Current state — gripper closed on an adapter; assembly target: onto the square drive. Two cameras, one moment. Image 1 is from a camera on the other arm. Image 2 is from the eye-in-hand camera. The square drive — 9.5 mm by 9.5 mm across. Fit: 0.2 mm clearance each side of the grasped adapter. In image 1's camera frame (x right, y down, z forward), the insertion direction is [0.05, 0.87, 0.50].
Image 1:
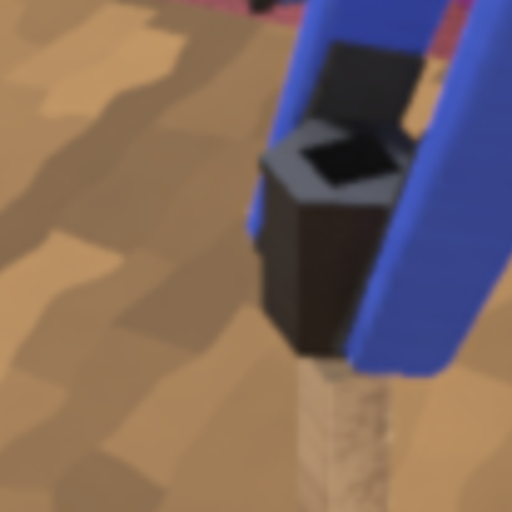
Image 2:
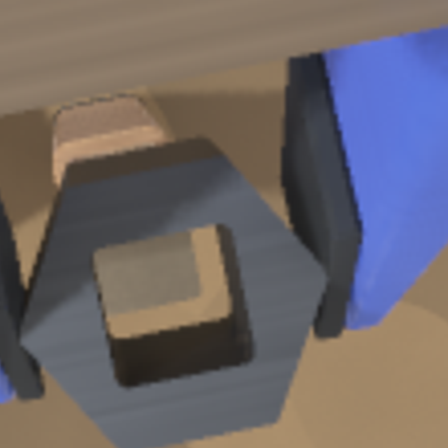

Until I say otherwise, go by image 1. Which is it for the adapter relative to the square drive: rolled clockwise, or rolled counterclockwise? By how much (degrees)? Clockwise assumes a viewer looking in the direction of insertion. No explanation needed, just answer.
0°
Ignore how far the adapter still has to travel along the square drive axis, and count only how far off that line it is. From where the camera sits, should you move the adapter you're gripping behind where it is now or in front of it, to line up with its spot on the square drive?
Behind
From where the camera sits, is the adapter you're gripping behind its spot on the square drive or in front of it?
In front
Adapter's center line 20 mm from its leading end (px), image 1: (350, 182)
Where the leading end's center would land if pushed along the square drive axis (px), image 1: (346, 363)
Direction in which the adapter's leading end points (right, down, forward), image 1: [0.05, 0.87, 0.50]
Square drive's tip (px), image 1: (345, 354)
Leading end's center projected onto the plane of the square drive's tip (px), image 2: (155, 257)
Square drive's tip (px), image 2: (135, 252)
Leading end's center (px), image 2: (159, 267)
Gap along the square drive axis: 7 mm
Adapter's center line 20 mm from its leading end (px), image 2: (171, 300)
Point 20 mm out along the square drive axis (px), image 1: (348, 225)
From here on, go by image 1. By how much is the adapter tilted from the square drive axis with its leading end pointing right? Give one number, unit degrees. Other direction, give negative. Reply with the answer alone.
0
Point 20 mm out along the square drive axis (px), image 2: (144, 282)
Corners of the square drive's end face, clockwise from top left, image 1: (296, 343), (362, 325), (396, 366), (328, 385)
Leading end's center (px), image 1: (347, 316)
